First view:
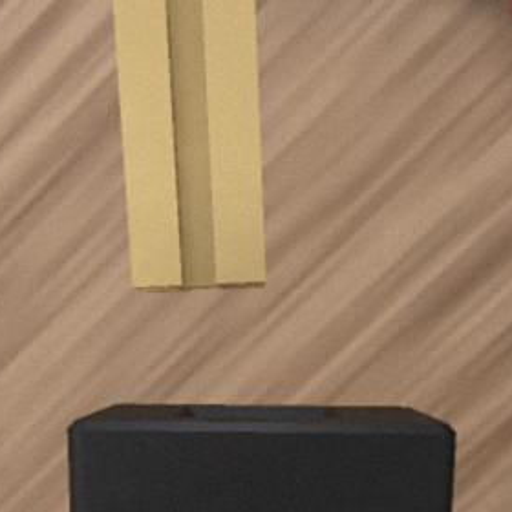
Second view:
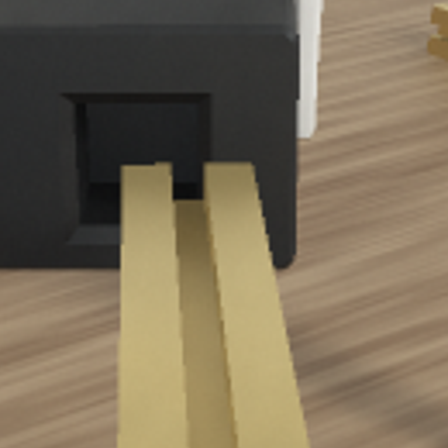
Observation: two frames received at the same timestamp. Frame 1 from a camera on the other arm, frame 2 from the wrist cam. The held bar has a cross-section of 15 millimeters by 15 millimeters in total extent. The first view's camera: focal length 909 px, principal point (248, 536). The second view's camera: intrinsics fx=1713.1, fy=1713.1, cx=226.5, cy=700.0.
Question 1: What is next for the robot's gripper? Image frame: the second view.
Swing the held bar's rear end 3° left, pivoting on its leading end. Move the held bar 7.1 mm left and 1.4 mm closer to the camera. Then guide it straight in.
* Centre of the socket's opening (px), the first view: (258, 411)
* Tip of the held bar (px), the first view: (203, 287)
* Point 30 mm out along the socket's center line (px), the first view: (261, 147)
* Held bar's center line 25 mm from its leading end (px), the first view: (191, 61)
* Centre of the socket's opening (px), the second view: (136, 170)
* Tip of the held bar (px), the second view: (188, 227)
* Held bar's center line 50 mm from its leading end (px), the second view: (202, 395)
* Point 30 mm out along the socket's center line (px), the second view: (123, 252)
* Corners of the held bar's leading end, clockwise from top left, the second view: (122, 165), (251, 163), (251, 287), (127, 290)
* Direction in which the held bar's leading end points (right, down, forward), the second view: [-0.05, -0.55, 0.84]
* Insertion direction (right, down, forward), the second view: [0.01, -0.56, 0.83]
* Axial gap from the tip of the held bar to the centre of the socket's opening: 14.6 mm
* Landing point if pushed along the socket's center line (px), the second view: (191, 189)
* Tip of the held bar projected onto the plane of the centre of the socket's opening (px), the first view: (203, 409)
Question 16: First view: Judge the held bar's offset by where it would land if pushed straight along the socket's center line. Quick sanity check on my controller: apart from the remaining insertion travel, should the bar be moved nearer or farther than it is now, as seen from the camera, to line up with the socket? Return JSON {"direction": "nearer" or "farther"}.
{"direction": "nearer"}
